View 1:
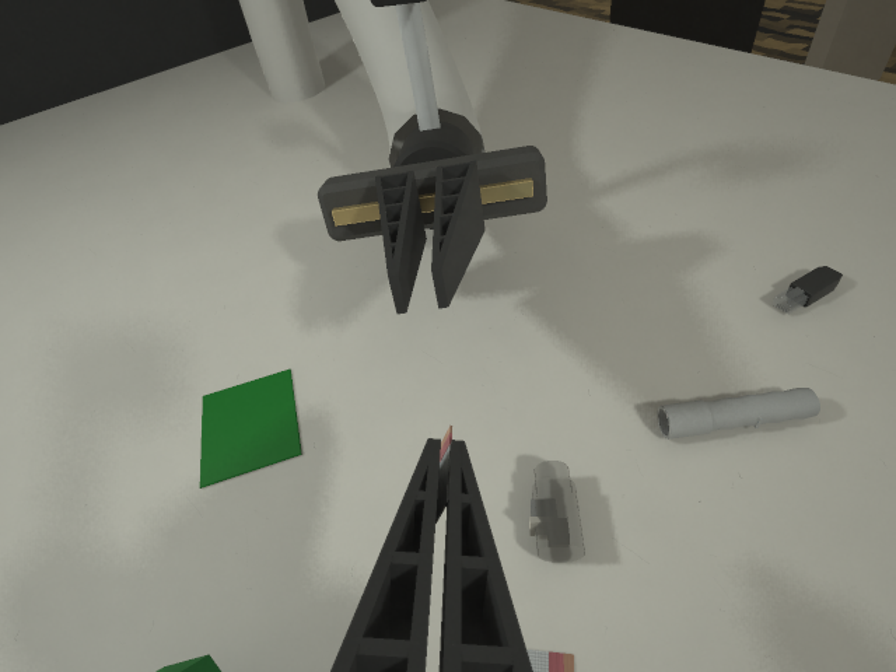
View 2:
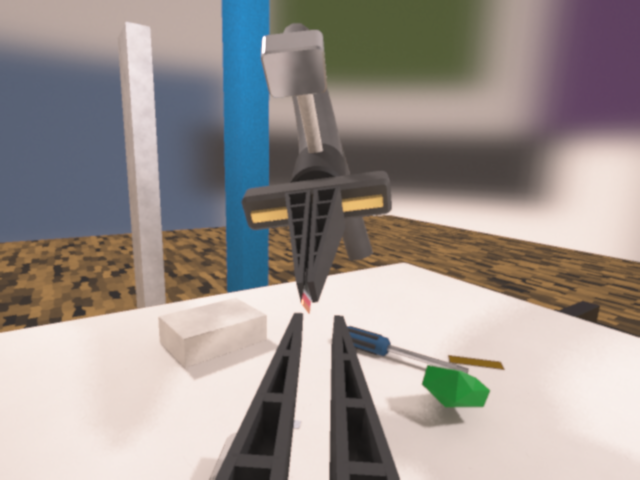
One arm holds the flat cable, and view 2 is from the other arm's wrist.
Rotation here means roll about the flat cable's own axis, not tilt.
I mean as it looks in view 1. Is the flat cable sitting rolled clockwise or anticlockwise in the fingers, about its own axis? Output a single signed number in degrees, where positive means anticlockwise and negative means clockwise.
-19.9
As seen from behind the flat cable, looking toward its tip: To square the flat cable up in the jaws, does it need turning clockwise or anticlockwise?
anticlockwise
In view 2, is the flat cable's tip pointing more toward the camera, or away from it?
toward
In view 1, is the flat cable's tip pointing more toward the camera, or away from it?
away
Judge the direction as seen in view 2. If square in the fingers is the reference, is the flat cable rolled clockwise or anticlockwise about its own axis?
anticlockwise
